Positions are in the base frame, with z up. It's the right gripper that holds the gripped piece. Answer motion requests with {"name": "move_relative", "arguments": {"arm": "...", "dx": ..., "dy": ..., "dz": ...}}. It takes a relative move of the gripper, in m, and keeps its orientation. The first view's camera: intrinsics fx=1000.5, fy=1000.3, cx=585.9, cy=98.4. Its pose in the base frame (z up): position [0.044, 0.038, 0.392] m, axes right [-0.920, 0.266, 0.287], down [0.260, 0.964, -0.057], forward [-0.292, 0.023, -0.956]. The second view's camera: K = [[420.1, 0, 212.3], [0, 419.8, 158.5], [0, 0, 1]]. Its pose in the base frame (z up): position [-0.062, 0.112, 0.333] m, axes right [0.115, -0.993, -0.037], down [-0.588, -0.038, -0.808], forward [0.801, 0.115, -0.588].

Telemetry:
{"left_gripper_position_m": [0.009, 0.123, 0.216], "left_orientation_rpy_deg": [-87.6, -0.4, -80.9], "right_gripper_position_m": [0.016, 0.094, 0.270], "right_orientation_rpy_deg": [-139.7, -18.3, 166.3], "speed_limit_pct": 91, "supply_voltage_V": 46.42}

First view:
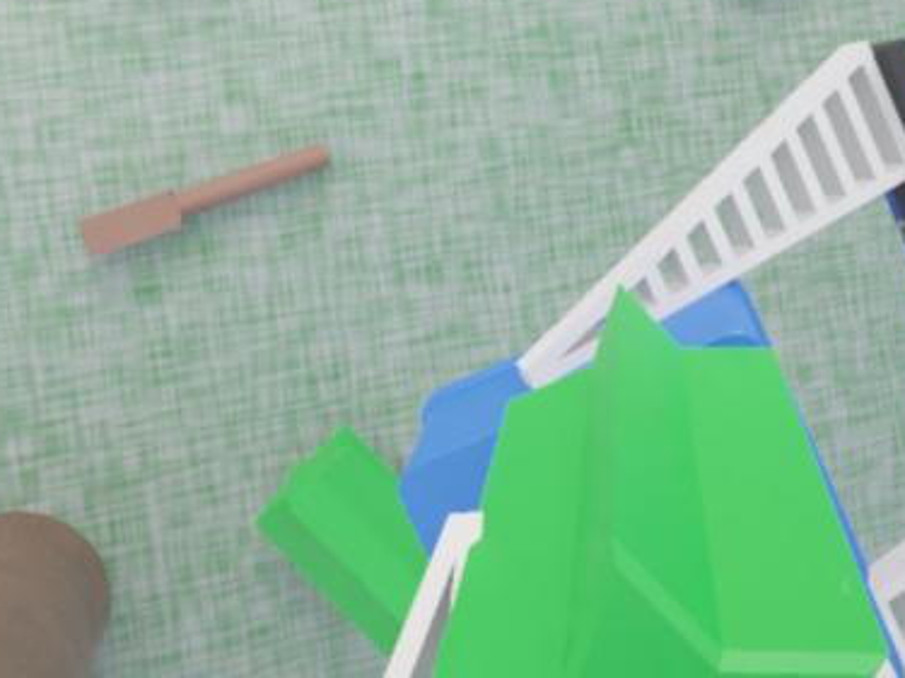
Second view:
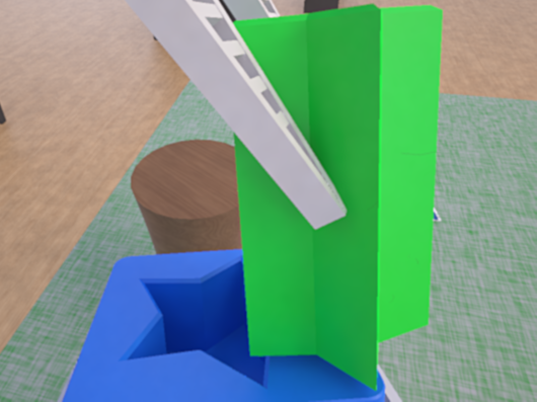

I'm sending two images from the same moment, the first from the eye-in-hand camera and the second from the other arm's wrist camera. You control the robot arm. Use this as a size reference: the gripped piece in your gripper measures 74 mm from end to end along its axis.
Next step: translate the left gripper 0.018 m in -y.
{"name": "move_relative", "arguments": {"arm": "left", "dx": 0.000, "dy": -0.018, "dz": 0.000}}

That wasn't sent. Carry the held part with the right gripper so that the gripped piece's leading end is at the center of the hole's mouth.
{"name": "move_relative", "arguments": {"arm": "right", "dx": 0.006, "dy": 0.029, "dz": -0.005}}

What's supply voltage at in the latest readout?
46.42 V
